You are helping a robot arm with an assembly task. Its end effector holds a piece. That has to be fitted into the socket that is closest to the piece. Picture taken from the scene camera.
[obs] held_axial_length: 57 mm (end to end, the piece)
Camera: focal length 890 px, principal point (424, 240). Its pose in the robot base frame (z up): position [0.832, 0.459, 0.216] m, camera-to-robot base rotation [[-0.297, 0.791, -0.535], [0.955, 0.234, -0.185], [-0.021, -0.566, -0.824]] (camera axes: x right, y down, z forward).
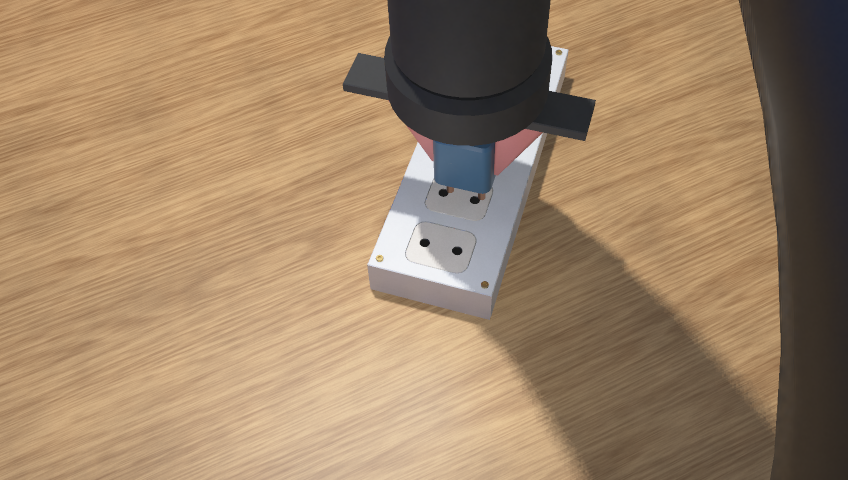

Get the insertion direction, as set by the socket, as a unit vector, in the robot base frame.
[0.00, 0.00, -1.00]
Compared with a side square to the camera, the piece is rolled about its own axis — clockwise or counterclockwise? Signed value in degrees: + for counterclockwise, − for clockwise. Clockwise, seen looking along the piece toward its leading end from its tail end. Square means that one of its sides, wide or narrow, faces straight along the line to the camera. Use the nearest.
-15
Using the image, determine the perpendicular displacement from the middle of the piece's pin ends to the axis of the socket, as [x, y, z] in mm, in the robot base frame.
[2.5, -3.5, 0.0]
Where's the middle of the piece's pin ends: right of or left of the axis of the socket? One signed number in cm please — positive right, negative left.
0.40
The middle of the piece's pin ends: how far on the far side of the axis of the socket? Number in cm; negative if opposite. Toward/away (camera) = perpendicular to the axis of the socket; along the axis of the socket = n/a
0.15
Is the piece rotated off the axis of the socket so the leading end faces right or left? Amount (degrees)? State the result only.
right, 1°
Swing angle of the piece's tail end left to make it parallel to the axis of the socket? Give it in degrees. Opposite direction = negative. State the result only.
-1
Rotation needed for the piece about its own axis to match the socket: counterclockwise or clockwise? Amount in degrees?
0°
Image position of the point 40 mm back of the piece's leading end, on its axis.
(466, 149)
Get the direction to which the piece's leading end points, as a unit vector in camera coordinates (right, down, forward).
[0.03, 0.57, 0.82]
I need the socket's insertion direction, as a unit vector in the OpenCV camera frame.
[0.02, 0.57, 0.82]
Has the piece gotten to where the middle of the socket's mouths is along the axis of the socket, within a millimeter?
yes
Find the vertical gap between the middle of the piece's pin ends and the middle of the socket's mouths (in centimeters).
0.03 cm
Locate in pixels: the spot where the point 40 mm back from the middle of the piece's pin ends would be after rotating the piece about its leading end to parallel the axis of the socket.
(467, 149)
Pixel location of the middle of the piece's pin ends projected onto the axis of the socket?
(459, 196)
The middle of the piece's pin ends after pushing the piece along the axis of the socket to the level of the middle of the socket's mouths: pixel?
(466, 194)
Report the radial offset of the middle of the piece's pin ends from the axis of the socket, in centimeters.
0.43 cm
